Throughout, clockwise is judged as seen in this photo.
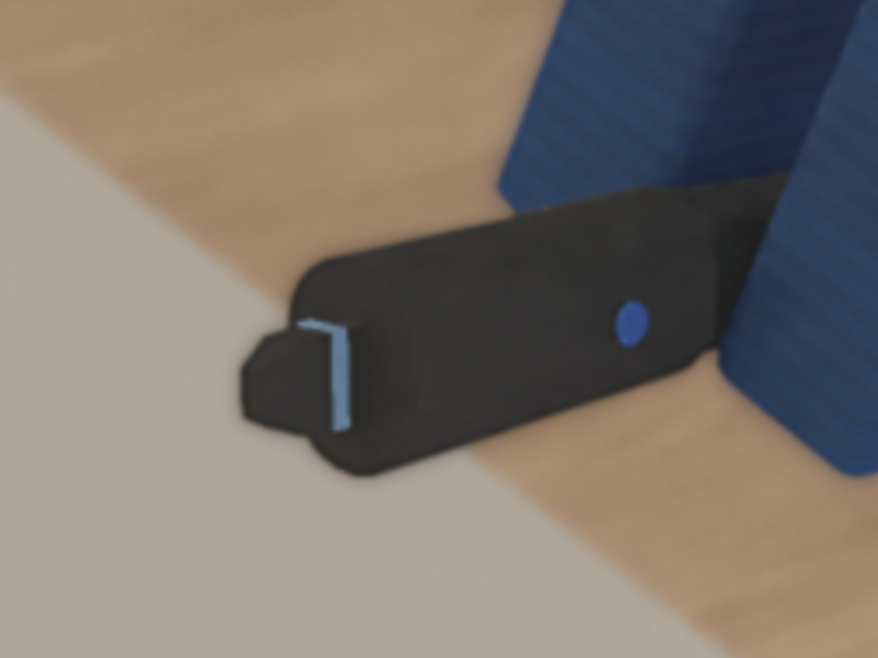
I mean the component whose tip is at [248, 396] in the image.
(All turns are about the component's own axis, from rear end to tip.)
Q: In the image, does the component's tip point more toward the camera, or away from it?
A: Toward
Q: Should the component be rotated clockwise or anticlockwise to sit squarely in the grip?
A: Clockwise
